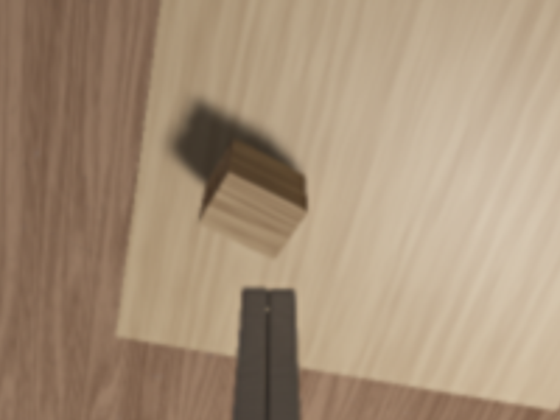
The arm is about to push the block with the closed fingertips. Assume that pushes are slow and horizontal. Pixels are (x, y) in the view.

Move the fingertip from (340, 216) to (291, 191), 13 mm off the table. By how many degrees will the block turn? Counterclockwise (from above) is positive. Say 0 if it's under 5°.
24
